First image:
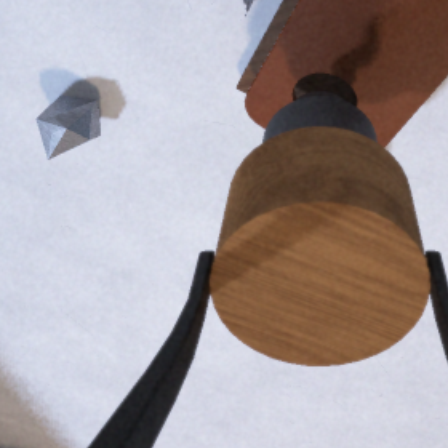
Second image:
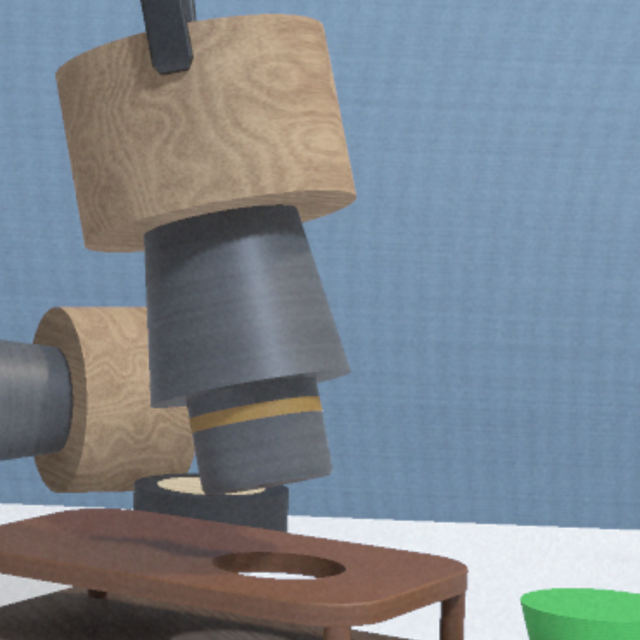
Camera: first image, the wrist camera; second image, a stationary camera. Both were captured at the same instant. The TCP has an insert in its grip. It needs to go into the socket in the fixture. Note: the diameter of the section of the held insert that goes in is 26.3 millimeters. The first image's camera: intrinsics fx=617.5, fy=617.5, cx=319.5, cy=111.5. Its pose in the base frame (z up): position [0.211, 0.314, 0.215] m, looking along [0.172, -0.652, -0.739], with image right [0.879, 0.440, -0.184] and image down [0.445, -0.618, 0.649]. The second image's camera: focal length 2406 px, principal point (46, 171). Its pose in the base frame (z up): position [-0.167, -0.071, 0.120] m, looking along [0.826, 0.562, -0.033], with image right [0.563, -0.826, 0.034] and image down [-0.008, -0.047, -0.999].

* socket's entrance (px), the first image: (324, 99)
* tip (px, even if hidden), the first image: (320, 120)
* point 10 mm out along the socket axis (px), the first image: (320, 115)
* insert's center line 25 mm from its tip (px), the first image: (320, 155)
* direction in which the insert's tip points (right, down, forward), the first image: [0.00, -0.47, 0.88]
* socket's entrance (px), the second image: (278, 565)
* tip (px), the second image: (268, 485)
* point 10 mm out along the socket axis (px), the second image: (280, 514)
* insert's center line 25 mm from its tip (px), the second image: (245, 361)
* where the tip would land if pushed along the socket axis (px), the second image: (265, 563)
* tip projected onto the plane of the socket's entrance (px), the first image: (327, 94)

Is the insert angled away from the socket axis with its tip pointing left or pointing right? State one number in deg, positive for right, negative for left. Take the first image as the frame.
-7

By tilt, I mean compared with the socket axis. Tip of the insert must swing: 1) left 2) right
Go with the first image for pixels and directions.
2

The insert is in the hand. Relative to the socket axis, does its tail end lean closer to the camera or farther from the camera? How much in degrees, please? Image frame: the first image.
15° closer

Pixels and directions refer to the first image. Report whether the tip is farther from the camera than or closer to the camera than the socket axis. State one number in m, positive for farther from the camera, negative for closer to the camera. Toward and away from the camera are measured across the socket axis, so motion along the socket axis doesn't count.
-0.003

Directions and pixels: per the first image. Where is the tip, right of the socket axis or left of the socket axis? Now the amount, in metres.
0.000 m

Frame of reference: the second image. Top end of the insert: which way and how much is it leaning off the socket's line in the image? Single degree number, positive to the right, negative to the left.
-13°

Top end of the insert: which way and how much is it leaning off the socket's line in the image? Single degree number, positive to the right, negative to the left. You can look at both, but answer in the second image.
-13°
